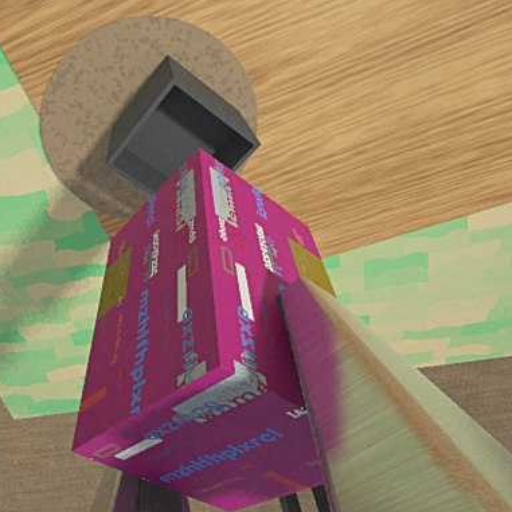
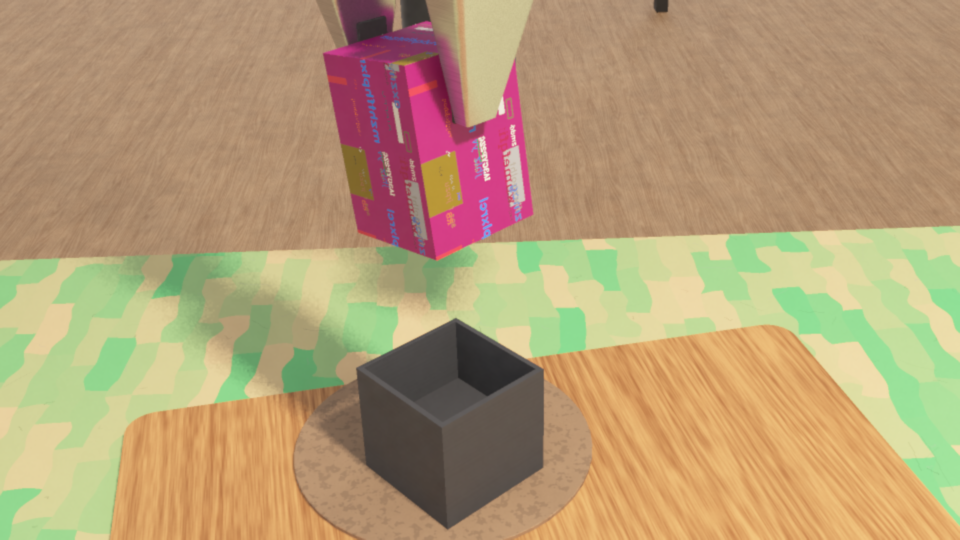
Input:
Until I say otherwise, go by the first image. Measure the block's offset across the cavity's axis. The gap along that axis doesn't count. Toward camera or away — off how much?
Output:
1.0 mm toward the camera.
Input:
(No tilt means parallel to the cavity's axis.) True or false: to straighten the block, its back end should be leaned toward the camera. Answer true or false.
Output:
true
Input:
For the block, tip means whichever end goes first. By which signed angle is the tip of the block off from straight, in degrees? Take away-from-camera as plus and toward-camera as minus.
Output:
-6°
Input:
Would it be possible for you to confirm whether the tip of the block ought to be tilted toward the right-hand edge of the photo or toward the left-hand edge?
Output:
It ought to be tilted toward the left-hand edge.
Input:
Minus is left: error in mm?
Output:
2.3 mm
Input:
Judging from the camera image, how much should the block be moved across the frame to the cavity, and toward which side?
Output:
2.3 mm toward the left
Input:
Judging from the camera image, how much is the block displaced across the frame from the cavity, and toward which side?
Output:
2.3 mm toward the right
